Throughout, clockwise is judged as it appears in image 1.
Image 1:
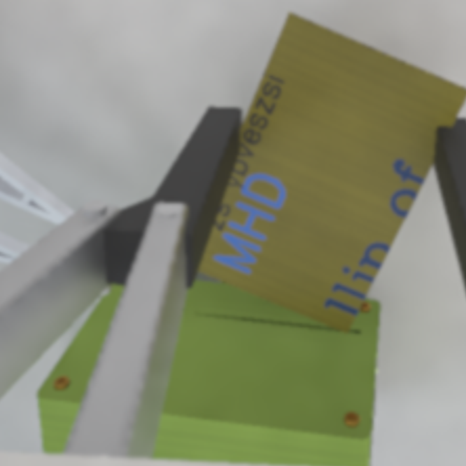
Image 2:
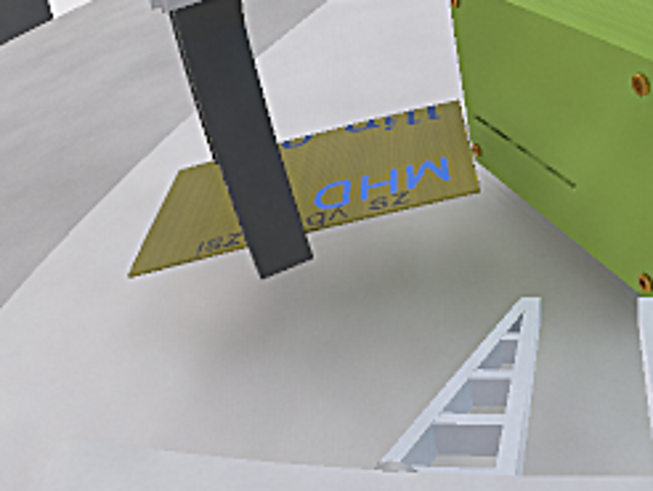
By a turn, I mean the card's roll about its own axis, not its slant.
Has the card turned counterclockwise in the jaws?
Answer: no
